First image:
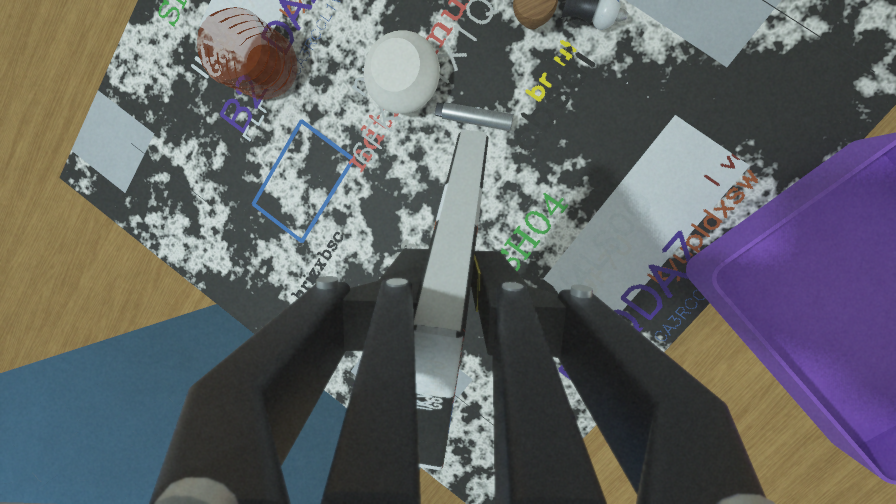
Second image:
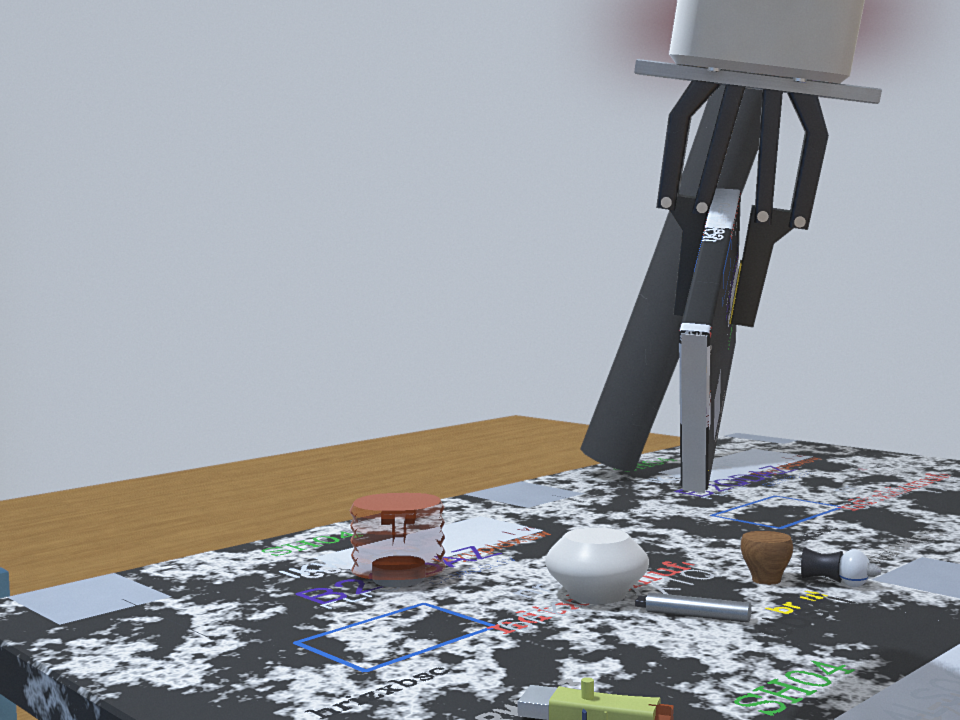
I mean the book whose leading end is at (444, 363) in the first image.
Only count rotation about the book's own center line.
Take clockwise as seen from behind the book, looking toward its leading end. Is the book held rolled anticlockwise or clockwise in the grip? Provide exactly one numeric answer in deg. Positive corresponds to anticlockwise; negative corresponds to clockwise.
-7

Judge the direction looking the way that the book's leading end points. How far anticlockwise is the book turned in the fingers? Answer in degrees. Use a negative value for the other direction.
-7

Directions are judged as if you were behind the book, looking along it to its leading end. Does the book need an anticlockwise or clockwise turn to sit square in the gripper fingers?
Anticlockwise
